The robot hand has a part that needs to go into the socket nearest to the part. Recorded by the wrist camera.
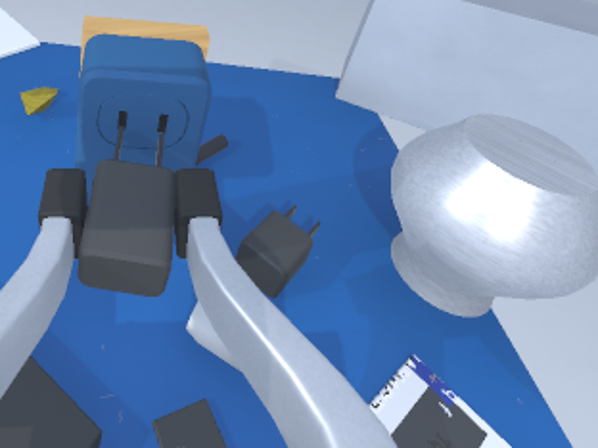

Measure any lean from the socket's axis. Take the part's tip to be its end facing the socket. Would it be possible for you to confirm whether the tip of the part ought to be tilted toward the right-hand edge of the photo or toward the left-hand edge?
It ought to be tilted toward the left-hand edge.
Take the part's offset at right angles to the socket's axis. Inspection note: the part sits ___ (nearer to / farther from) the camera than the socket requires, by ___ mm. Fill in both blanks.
Farther from, 4.2 mm
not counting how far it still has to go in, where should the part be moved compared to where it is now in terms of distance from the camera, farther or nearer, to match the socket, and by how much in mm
nearer, 4.2 mm
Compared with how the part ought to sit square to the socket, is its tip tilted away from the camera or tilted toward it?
Toward it
